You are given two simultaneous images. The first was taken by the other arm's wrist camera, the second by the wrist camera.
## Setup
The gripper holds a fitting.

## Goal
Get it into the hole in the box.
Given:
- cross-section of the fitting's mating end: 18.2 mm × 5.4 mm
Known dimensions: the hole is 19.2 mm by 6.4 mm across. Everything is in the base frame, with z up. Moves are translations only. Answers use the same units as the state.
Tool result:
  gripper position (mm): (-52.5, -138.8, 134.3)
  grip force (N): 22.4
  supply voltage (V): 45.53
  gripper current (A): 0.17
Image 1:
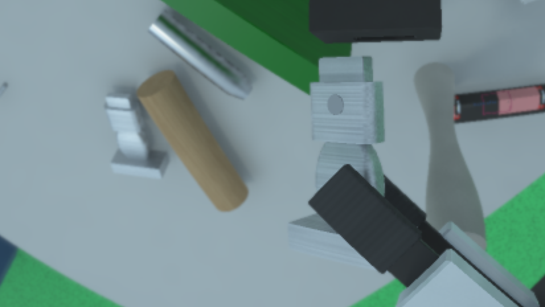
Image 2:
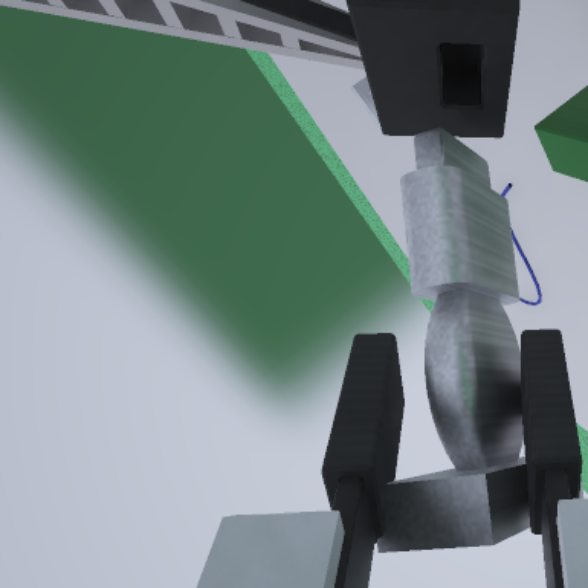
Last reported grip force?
22.4 N
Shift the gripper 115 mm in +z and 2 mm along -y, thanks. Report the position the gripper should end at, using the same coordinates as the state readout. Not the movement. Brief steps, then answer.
Now at (-52.5, -138.8, 134.3)
Move by (0.0, -2.0, 115.0)
x: -52.5 + 0.0 = -52.5
y: -138.8 - 2.0 = -140.8
z: 134.3 + 115.0 = 249.3
=> (-52.5, -140.8, 249.3)
